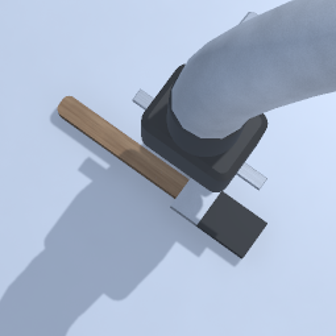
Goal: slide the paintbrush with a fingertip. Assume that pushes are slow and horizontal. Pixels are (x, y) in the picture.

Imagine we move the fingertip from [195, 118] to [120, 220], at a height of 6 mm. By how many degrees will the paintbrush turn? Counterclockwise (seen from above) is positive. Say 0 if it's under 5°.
37
